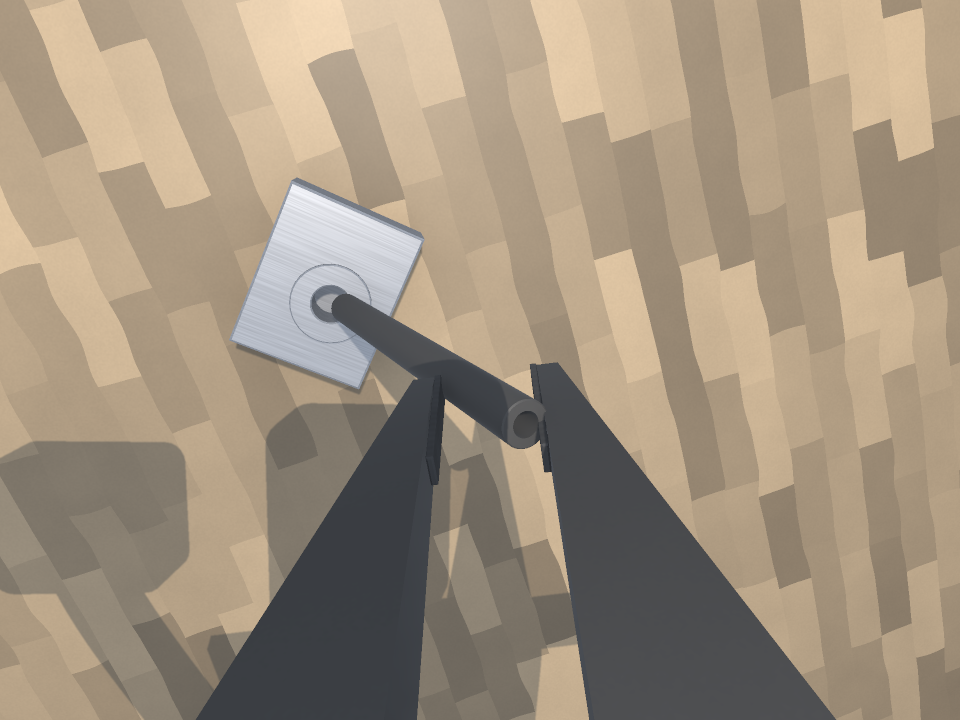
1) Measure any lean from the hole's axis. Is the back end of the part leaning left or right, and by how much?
Right, 17°
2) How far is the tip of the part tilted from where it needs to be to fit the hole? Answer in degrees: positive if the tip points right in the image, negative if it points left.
-17°
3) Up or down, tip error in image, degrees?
Down 2°
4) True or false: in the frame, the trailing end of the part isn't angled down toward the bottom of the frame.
True
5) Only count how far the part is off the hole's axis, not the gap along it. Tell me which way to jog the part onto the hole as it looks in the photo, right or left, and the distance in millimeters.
Left, 4.5 millimeters
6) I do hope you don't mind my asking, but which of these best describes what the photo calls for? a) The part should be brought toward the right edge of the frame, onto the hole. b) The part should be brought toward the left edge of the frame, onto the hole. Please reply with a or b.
b
